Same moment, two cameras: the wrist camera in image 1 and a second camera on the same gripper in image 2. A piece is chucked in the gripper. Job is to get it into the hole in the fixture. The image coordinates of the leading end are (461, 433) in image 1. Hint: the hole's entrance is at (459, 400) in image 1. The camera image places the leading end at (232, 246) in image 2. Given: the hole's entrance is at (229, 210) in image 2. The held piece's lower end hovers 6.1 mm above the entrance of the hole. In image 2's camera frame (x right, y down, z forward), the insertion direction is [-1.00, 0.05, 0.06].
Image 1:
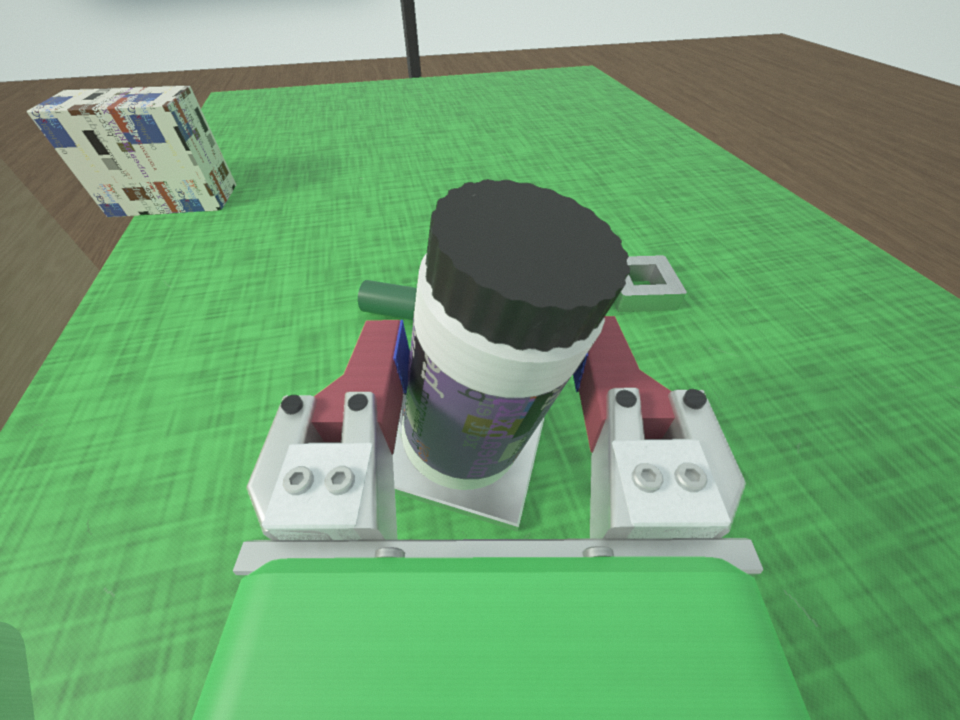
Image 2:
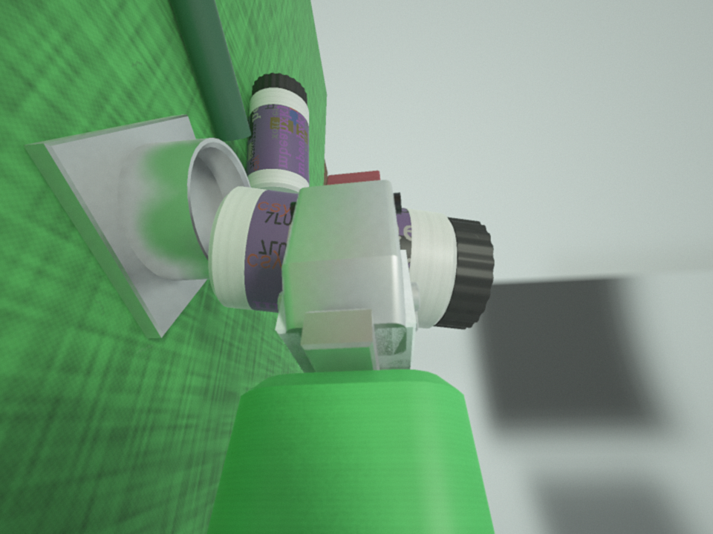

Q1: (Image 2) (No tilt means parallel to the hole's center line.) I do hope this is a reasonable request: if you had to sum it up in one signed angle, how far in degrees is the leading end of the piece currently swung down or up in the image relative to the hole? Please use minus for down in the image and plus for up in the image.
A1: +11°
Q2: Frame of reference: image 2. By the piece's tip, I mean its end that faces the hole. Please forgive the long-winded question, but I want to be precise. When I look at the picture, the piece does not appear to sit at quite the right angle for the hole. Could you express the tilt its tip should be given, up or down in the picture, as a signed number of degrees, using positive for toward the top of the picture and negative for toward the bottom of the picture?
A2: -11°
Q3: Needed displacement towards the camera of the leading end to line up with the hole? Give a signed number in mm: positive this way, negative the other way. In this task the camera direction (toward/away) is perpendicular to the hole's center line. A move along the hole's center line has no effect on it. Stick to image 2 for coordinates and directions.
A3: -13.9
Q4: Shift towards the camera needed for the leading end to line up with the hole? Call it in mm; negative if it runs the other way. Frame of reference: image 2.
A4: -13.9
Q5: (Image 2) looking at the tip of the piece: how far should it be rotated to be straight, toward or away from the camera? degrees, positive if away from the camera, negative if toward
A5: +5°
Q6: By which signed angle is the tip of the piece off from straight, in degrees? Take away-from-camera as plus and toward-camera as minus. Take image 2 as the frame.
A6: -5°
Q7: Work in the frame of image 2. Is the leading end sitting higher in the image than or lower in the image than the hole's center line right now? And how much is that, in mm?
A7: Lower, 13.8 mm
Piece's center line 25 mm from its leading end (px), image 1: (473, 398)
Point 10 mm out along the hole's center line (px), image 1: (458, 385)
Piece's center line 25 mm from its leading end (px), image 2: (300, 255)
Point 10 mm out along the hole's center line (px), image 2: (253, 209)
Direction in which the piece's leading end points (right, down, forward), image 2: [-0.99, -0.12, -0.06]
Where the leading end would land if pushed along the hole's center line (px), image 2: (216, 247)
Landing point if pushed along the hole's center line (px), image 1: (461, 441)
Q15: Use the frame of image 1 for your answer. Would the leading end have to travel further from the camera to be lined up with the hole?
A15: Yes
